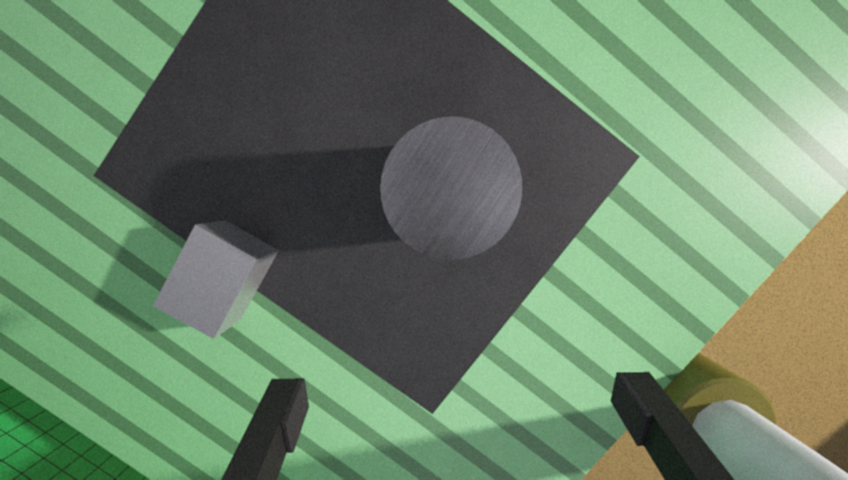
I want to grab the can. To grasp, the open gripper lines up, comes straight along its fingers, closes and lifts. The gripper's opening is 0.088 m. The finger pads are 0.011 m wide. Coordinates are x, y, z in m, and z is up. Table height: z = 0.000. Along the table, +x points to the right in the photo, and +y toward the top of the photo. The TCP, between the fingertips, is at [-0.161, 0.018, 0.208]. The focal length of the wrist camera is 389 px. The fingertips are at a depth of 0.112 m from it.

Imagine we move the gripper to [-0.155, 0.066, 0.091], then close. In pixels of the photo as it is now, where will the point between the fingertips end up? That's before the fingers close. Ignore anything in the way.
[451, 207]

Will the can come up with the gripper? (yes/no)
yes

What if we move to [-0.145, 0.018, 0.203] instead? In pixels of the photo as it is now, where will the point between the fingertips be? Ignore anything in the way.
[511, 379]

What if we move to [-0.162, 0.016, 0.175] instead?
[447, 349]

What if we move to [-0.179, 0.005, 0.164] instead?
[403, 364]

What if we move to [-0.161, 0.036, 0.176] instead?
[452, 297]
